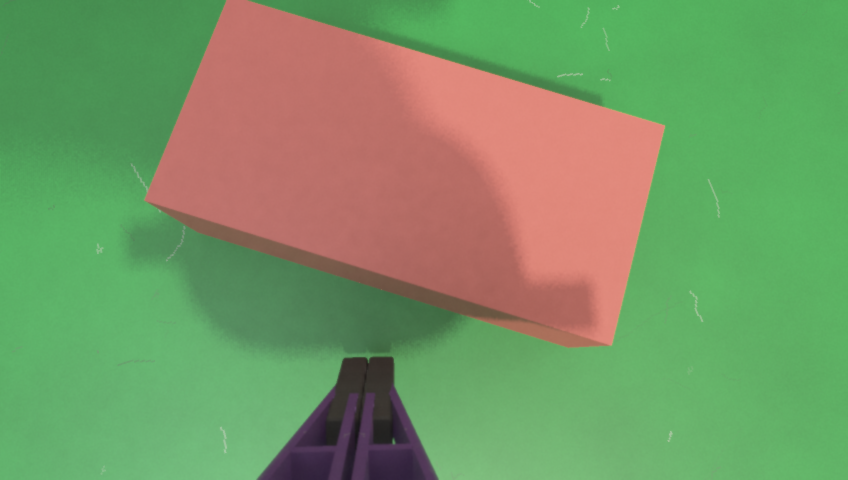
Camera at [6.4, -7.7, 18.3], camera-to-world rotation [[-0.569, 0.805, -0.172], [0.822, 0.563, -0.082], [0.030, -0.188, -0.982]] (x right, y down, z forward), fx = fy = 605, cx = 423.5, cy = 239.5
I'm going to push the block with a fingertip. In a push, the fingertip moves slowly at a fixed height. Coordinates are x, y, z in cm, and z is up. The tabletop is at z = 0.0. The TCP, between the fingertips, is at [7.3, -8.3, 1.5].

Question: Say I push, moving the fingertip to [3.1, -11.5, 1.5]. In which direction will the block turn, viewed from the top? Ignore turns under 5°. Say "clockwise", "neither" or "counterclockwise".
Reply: clockwise
